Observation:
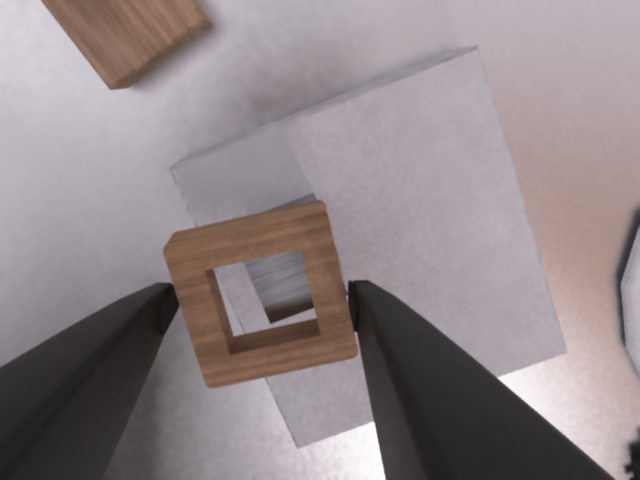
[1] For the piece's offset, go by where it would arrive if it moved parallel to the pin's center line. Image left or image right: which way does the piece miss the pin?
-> Image left
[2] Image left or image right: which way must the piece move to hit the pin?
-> Image right
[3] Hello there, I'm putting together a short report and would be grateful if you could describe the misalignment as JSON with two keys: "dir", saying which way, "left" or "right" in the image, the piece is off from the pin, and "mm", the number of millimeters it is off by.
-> {"dir": "left", "mm": 6.3}
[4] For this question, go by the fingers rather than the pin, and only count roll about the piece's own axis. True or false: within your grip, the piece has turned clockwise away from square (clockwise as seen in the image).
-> False
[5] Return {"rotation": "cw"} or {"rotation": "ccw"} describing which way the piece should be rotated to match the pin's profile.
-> {"rotation": "ccw"}
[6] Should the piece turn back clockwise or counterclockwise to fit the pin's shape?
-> counterclockwise
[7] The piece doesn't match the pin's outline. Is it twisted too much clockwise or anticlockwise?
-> clockwise
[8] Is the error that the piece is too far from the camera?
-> Yes
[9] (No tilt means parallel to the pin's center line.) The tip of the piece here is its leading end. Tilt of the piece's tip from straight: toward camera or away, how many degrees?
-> Toward, 2.2°
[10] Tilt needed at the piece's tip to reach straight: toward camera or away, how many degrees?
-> Away, 2.2°
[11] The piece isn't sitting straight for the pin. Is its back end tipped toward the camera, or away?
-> Away
